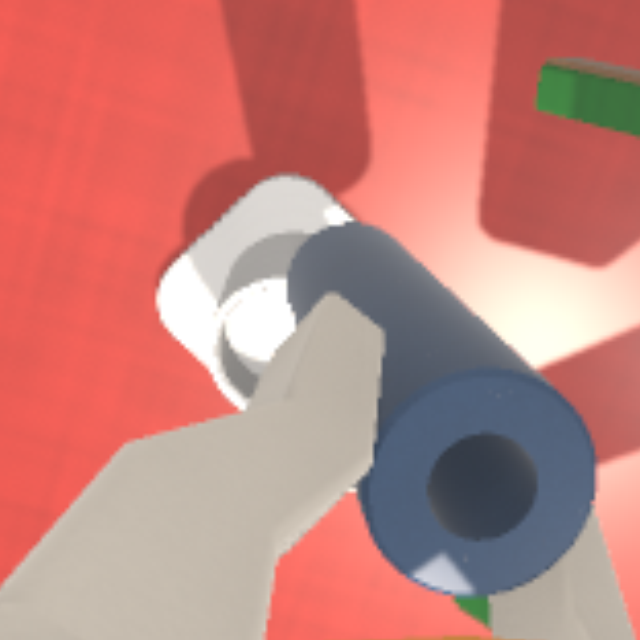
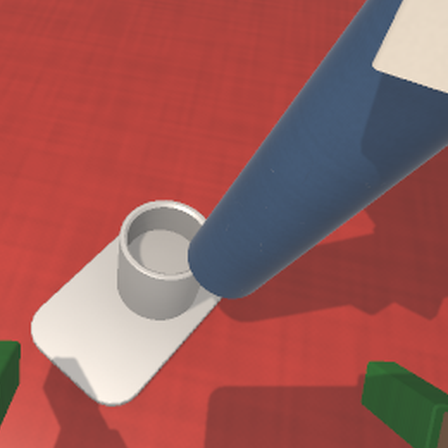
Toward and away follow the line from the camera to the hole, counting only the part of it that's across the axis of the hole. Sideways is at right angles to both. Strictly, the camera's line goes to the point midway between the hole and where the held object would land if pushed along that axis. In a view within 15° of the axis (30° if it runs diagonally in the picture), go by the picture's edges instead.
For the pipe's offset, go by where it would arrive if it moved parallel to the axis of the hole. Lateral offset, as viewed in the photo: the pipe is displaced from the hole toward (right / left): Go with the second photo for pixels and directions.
Right
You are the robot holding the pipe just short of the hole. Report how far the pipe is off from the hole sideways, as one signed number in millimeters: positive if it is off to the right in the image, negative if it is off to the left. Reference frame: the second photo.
+20.0 mm
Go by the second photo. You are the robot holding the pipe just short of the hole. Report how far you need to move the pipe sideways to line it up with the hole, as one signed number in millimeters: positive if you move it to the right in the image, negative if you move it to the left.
-20.0 mm
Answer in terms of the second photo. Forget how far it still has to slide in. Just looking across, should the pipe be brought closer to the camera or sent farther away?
farther away
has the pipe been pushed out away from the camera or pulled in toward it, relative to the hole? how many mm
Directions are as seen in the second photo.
pulled in toward the camera, 5.4 mm
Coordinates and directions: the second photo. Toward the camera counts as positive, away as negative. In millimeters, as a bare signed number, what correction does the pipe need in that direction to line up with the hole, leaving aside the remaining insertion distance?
-5.4
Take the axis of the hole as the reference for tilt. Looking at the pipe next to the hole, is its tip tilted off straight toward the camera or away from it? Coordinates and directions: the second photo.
Its tip is tilted off away from the camera.
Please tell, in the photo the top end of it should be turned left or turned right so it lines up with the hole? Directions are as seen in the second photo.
left
